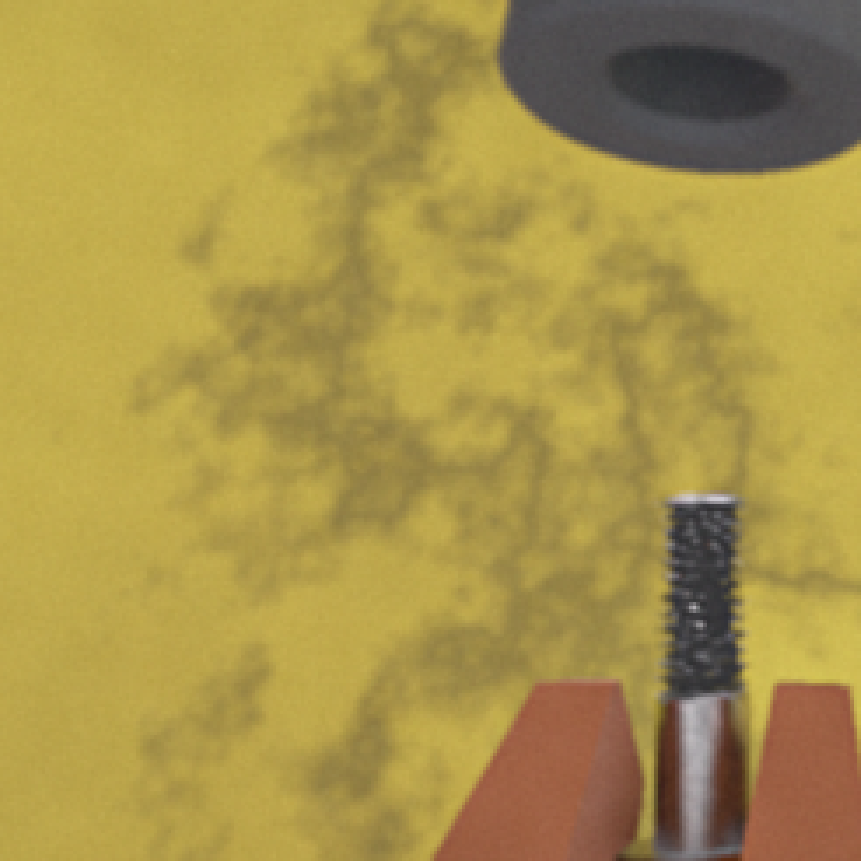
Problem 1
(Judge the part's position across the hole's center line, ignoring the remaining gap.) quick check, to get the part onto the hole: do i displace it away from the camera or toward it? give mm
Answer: toward the camera, 42.9 mm

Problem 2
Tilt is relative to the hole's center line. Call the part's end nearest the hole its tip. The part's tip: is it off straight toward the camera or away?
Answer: Toward, by 13.5°.

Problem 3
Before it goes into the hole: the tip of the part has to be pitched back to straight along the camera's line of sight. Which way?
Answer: Away from the lens

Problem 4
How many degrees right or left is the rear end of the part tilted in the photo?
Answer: 6.6° right.

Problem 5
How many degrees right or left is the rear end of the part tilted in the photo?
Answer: 6.6° right.

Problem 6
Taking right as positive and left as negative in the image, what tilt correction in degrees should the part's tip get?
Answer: 6.6°

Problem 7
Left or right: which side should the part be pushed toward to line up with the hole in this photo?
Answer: left
